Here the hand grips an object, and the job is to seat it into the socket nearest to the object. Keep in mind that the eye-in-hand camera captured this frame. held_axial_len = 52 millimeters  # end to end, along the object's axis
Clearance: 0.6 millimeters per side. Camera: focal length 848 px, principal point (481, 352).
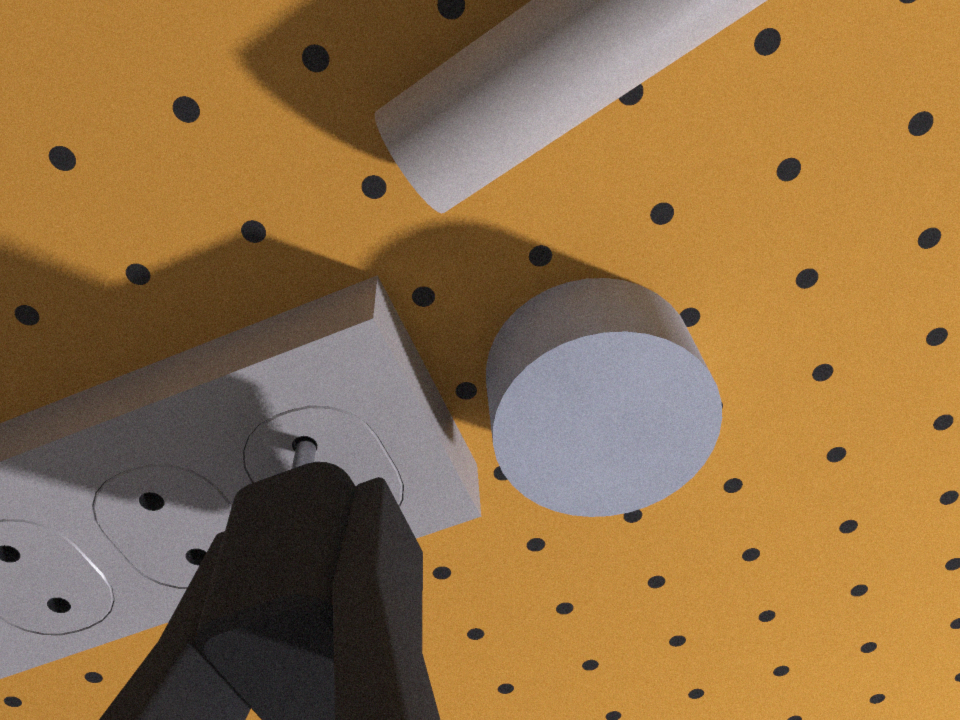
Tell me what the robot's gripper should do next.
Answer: It's lined up and straight, so slide it straight in.
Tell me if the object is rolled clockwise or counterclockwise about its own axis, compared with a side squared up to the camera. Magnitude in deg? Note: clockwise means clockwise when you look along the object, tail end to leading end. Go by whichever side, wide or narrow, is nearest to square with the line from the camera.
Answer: Counterclockwise, 34 degrees
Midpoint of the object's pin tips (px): (326, 478)
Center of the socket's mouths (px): (325, 476)
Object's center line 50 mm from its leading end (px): (298, 667)
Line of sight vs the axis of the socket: 41 degrees
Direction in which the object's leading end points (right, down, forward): [-0.06, -0.53, 0.85]
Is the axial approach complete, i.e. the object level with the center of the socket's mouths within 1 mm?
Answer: Yes
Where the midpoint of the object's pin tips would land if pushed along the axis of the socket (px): (326, 477)
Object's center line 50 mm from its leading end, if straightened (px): (298, 666)
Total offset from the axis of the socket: 0.4 mm
